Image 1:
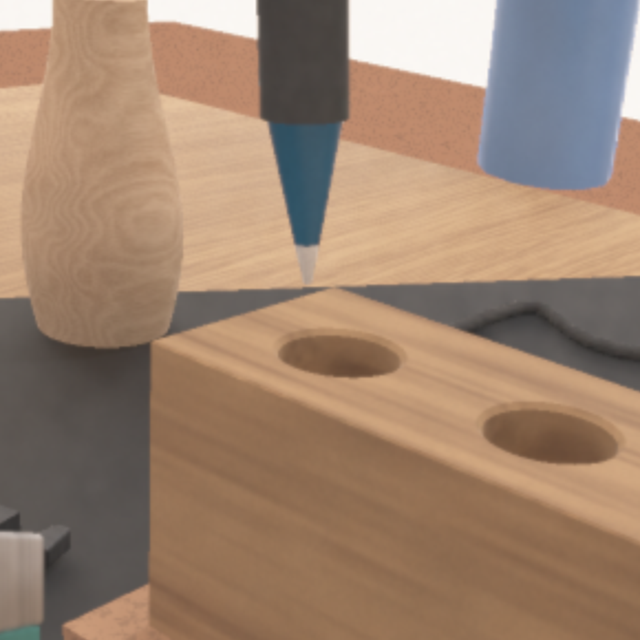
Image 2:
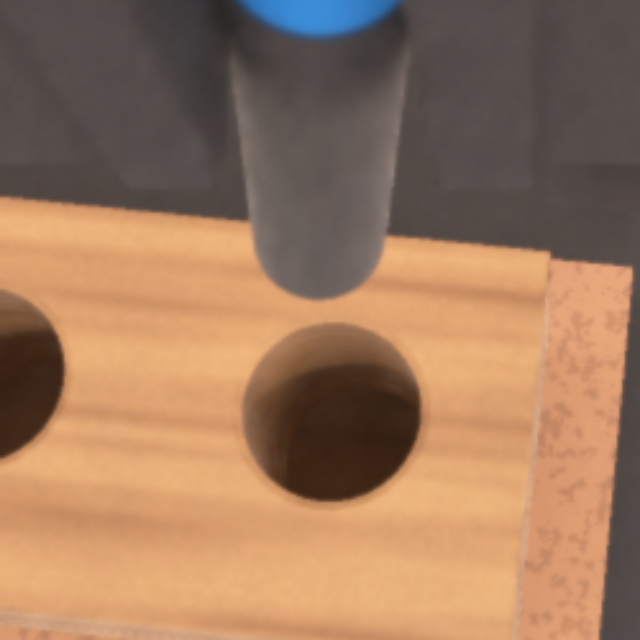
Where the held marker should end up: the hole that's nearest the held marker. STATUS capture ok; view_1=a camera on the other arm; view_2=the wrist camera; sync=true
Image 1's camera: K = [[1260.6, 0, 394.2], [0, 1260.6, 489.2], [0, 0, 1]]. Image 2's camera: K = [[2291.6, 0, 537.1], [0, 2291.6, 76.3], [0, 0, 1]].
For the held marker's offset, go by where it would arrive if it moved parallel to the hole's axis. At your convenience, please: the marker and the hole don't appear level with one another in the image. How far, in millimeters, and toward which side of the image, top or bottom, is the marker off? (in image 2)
Toward the top, 10.1 mm

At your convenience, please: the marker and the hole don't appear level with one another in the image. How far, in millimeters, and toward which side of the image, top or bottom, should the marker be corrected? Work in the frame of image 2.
Toward the bottom, 10.1 mm

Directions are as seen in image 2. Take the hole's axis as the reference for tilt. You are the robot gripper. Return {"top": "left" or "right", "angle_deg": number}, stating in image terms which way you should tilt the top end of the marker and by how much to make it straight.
{"top": "left", "angle_deg": 5}

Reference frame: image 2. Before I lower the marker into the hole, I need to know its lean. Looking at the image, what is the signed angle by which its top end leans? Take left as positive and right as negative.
-5°
